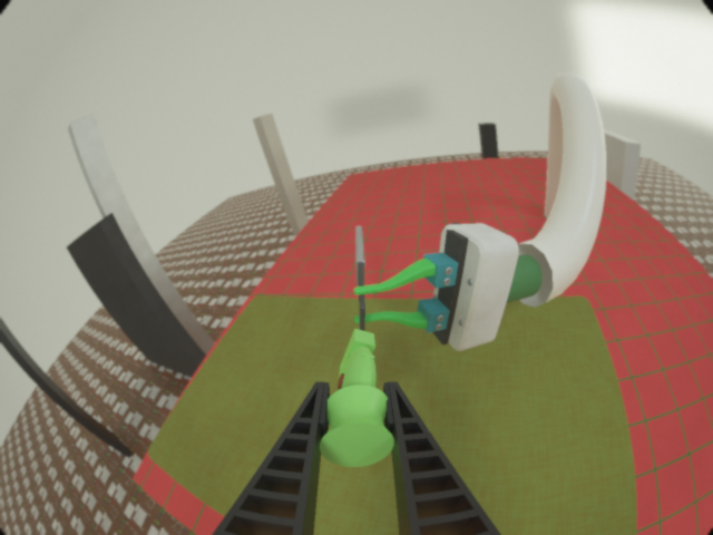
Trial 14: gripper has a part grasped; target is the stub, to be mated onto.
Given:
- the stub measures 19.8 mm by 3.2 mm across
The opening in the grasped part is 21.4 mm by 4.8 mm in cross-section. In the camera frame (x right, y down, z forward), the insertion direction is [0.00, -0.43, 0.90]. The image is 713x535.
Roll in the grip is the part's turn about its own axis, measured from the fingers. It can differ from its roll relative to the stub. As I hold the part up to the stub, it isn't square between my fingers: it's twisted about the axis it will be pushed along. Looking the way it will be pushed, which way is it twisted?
Clockwise
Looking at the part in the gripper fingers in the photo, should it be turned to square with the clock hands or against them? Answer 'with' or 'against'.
against
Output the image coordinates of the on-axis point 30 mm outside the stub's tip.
(363, 354)
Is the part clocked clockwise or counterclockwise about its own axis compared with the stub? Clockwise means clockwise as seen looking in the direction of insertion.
Clockwise
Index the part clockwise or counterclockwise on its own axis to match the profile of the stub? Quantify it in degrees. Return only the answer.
Counterclockwise, 18°
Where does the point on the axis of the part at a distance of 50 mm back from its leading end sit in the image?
(356, 422)
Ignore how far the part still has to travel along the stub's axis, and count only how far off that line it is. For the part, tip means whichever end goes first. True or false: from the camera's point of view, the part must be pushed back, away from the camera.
False
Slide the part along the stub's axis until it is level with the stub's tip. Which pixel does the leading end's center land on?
(356, 324)
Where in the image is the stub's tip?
(362, 321)
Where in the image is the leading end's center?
(356, 351)
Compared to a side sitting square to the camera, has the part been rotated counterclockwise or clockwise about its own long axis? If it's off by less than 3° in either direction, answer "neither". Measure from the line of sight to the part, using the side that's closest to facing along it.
Clockwise
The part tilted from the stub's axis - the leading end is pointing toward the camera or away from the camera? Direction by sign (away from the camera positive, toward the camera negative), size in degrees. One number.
6
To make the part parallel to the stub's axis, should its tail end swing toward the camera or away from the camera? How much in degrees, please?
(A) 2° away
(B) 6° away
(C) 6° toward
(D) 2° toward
B
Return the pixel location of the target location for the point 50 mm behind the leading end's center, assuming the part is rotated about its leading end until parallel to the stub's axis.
(356, 429)
